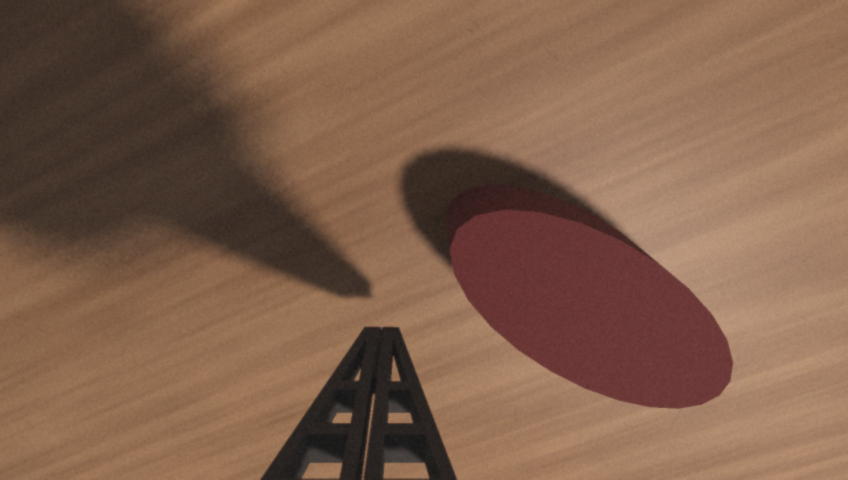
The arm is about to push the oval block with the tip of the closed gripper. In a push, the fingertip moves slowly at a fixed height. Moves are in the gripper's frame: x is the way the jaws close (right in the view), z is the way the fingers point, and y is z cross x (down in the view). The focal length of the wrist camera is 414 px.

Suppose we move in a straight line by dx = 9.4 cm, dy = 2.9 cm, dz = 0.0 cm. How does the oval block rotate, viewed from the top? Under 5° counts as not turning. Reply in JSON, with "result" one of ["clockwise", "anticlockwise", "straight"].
{"result": "straight"}

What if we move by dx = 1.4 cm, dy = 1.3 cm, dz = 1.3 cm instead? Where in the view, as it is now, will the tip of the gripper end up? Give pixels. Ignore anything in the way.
(426, 343)

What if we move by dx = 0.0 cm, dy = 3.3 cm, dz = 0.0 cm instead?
(383, 415)
